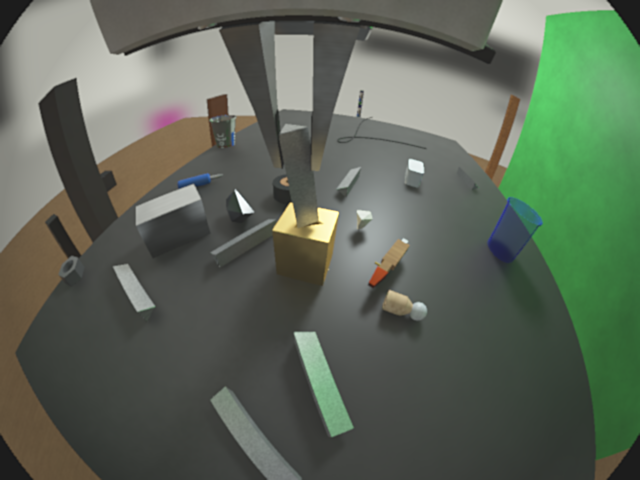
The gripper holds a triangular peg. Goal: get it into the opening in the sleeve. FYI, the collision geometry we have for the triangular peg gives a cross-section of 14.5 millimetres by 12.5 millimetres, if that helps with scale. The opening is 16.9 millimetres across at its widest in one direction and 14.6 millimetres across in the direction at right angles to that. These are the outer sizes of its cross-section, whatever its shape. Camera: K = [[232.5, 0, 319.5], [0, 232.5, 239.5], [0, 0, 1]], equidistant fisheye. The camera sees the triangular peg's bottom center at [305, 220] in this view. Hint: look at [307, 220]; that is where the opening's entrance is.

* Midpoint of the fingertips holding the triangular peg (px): [297, 166]
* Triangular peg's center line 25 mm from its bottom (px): [300, 187]
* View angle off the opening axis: 52°
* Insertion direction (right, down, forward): [-0.07, 0.74, 0.67]

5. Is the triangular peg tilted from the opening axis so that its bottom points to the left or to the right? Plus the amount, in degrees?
9° right

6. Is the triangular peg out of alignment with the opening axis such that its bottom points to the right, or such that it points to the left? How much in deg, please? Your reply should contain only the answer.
9° right
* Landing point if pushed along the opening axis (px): [305, 224]
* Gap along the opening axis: 2.5 mm

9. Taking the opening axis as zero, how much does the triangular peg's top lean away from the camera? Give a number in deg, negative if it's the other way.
-5

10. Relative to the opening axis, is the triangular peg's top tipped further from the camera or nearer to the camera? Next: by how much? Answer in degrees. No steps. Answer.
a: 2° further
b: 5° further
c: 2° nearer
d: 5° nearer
d

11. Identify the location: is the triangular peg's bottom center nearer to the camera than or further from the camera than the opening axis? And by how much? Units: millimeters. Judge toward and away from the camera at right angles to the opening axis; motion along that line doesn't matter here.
3.8 mm nearer

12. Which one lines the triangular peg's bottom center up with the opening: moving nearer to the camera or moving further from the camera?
Further
